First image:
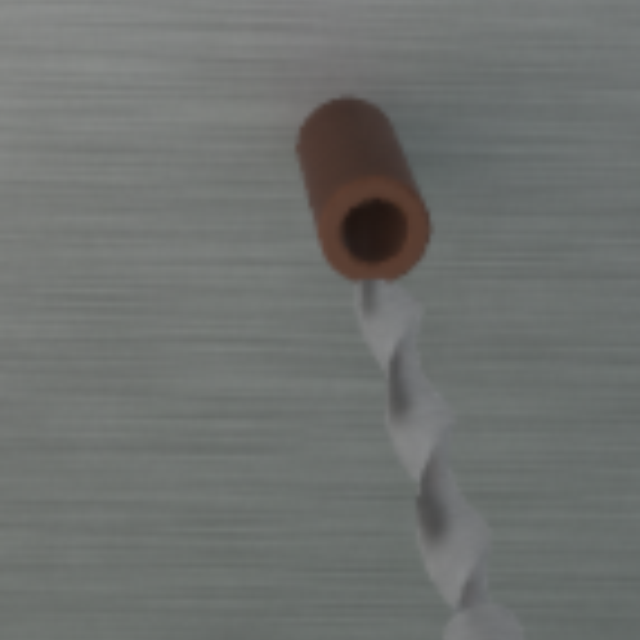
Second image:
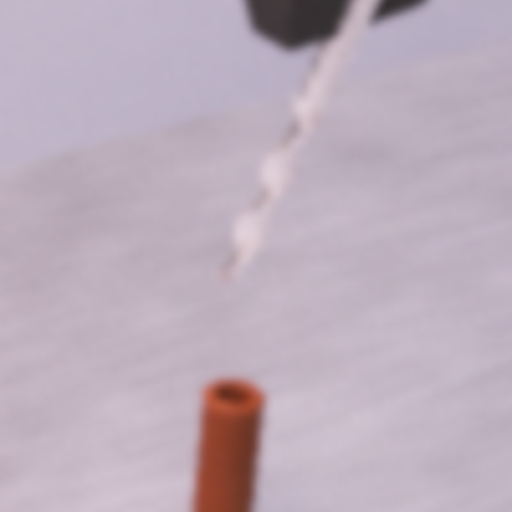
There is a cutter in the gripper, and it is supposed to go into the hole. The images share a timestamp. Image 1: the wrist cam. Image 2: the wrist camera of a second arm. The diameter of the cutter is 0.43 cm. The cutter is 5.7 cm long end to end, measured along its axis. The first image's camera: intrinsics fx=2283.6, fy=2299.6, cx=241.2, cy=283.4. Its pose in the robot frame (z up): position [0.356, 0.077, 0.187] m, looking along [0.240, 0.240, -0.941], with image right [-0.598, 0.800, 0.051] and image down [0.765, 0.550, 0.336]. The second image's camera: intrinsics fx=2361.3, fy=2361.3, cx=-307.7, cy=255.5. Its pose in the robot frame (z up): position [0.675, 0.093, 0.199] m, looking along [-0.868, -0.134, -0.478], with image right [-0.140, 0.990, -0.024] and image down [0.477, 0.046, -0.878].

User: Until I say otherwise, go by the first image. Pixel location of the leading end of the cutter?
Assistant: [384, 292]

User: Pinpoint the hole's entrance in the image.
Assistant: [375, 232]

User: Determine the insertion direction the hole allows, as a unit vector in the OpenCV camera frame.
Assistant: [-0.05, -0.34, 0.94]

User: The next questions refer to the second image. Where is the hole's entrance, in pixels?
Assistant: [234, 393]

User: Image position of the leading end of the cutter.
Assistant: [229, 277]

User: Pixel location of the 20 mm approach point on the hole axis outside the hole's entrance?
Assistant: [247, 267]

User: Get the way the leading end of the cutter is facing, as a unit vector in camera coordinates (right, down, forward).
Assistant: [-0.19, 0.73, 0.66]

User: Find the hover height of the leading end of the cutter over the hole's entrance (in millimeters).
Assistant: 18 mm

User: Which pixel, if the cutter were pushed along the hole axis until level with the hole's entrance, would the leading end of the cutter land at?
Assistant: [218, 390]

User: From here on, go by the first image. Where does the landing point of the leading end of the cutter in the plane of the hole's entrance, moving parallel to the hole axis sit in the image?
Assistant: [357, 211]

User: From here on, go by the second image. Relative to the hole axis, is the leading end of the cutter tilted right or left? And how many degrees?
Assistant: Left, 15°

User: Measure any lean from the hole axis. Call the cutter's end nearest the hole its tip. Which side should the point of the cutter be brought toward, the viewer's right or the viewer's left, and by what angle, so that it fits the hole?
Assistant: The viewer's right, 15°

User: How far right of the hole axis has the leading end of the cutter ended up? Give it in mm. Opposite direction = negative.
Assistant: -2

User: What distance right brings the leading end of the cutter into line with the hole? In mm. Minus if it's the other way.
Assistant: 2

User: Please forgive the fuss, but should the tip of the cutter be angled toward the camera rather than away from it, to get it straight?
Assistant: Yes
